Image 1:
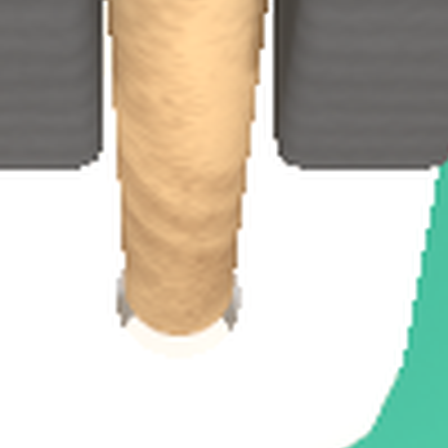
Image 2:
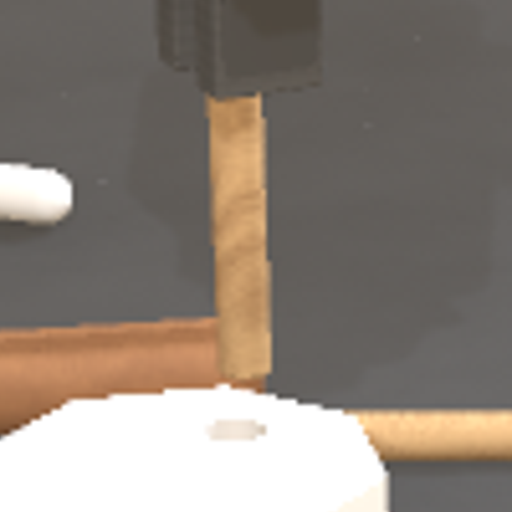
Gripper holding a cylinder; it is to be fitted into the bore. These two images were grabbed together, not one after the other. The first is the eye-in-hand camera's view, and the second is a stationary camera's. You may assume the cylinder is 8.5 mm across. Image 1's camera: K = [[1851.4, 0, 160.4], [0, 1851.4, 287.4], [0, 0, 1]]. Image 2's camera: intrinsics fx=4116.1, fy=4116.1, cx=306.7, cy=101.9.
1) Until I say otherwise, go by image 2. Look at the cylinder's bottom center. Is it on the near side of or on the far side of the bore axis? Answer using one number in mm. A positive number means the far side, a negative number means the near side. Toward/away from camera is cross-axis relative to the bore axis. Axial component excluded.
1
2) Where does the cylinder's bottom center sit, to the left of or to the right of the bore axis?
right
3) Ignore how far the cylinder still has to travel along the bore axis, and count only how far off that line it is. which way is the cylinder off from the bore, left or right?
right
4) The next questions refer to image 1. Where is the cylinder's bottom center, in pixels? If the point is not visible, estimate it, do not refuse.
(178, 285)
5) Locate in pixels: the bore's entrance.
(178, 297)
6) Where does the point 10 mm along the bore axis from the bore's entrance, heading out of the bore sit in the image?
(179, 258)
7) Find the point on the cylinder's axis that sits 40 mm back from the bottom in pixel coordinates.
(185, 71)
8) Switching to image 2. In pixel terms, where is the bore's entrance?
(234, 430)
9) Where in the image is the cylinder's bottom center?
(245, 372)
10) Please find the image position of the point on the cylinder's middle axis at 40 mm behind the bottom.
(236, 138)
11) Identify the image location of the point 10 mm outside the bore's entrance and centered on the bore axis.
(232, 372)
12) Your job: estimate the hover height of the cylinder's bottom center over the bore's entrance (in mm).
10 mm
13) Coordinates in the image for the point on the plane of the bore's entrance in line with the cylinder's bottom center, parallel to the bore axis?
(247, 427)
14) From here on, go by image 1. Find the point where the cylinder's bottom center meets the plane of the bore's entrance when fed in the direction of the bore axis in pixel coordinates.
(177, 321)
